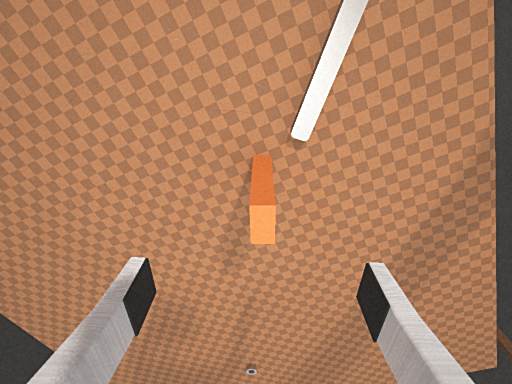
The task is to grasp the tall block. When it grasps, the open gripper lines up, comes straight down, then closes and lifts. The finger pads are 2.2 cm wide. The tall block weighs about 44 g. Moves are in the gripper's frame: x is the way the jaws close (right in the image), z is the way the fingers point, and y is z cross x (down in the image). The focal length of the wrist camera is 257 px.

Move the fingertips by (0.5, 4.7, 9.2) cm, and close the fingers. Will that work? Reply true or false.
false

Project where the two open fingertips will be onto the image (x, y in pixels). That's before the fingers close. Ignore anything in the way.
(207, 232) and (318, 235)

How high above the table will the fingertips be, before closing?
5.5 cm
